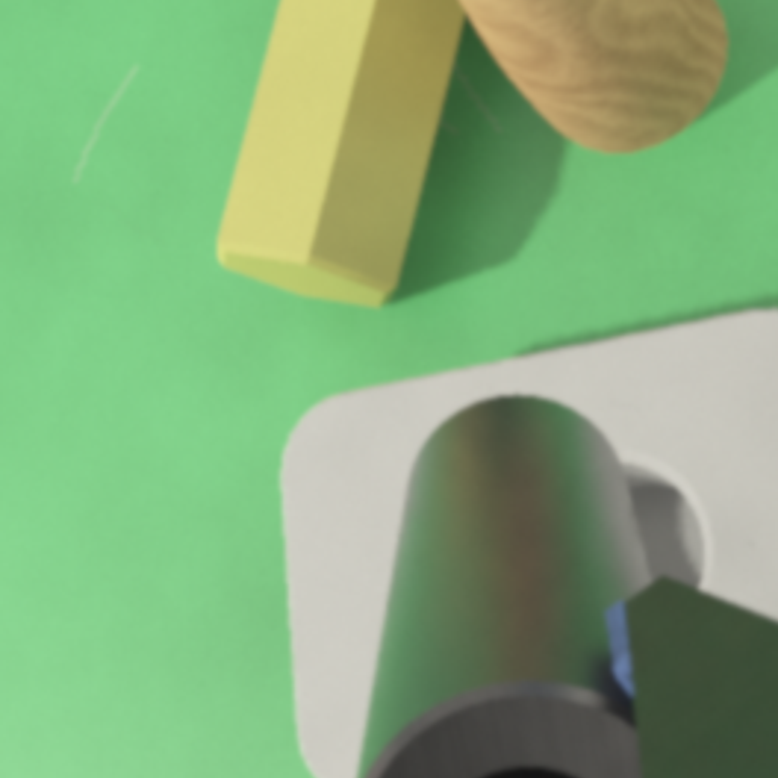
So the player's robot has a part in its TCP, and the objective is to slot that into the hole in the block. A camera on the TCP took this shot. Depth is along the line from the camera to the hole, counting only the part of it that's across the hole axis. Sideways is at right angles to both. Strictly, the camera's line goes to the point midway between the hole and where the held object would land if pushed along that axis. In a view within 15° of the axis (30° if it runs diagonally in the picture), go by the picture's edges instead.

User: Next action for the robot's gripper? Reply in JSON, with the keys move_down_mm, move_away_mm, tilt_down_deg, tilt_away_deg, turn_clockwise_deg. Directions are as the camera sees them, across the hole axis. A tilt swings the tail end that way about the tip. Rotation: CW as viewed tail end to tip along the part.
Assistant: {"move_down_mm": 1.5, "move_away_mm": 0.9, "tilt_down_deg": -13, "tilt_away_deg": 31, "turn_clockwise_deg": 0}
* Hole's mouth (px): (605, 557)
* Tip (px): (517, 503)
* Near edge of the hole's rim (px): (691, 597)
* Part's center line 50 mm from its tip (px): (521, 640)
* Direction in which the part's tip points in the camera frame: [0.00, -0.22, 0.98]
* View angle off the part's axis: 15°
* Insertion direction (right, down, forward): [0.38, 0.20, 0.90]
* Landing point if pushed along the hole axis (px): (616, 549)
